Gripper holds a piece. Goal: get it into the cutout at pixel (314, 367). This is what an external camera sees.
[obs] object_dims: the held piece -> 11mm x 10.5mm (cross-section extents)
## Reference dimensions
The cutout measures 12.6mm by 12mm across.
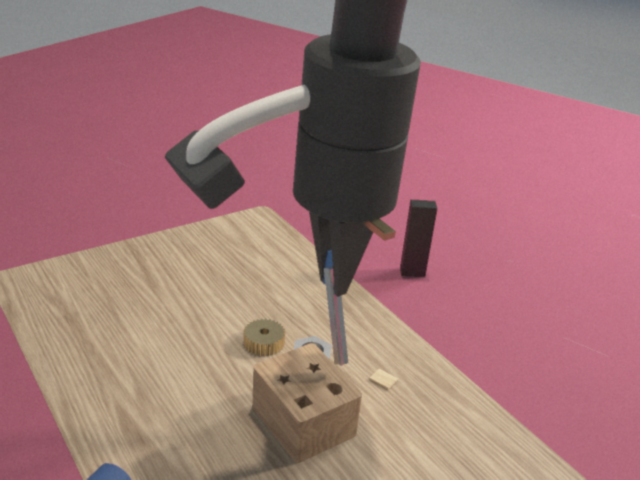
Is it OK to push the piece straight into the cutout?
Not yet. Tilt the piece's rear end 11.0 degrees right and 14.0 degrees closer to the camera, pivoting on its bottom. Shift the piece 20.9 mm left and 3.3 mm farther from the camera. Then slide it straight in.
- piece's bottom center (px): (341, 362)
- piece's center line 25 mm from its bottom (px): (338, 333)
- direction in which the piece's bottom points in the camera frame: [0.11, 0.95, 0.29]
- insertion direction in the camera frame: [-0.07, 0.85, 0.52]
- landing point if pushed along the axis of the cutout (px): (340, 373)
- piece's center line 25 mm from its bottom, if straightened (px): (344, 337)
